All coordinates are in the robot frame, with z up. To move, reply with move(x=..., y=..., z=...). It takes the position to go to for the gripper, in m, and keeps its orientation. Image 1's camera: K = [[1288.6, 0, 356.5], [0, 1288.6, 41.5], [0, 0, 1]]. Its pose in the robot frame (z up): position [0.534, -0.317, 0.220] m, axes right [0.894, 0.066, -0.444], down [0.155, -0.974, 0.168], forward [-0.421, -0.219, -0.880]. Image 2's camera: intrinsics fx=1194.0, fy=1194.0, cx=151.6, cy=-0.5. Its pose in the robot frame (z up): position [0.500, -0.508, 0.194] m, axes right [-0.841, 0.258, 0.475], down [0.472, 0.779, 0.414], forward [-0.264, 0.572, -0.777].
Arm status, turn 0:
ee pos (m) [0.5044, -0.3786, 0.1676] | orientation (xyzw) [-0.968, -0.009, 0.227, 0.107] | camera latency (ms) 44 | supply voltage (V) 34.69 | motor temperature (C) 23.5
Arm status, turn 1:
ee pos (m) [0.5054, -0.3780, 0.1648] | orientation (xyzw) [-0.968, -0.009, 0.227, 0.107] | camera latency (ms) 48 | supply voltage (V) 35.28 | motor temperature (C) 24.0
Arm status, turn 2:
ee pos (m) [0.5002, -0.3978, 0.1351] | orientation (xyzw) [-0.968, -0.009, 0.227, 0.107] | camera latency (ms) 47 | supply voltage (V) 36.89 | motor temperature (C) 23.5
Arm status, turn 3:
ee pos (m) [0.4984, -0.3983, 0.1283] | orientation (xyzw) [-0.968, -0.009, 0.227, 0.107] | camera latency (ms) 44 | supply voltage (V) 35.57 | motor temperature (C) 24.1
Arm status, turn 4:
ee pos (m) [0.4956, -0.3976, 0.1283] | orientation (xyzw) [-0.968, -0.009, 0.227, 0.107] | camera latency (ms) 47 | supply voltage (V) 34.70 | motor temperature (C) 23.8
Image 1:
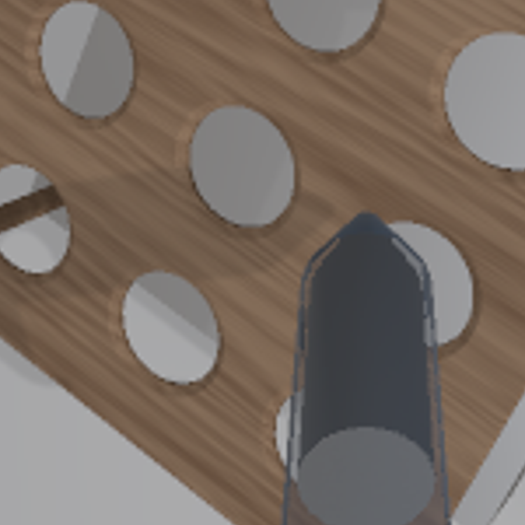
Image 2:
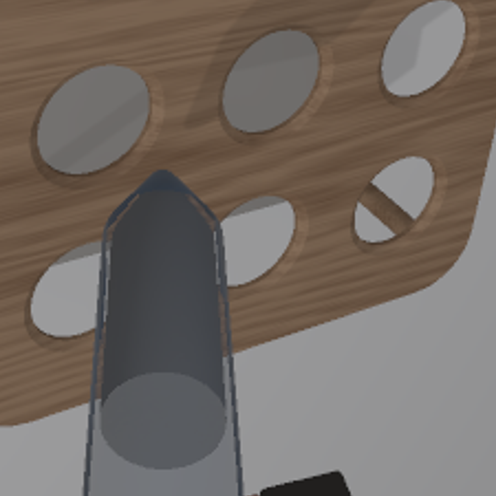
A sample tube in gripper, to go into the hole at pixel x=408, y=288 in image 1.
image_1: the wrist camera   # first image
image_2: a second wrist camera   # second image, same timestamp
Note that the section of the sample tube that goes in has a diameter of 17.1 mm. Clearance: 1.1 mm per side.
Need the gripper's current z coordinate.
0.1283 m
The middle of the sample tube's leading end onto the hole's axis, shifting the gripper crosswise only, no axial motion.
move(x=0.5002, y=-0.4083, z=0.1283)
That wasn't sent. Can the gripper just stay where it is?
move(x=0.4956, y=-0.3976, z=0.1283)
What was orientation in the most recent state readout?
[-0.968, -0.009, 0.227, 0.107]
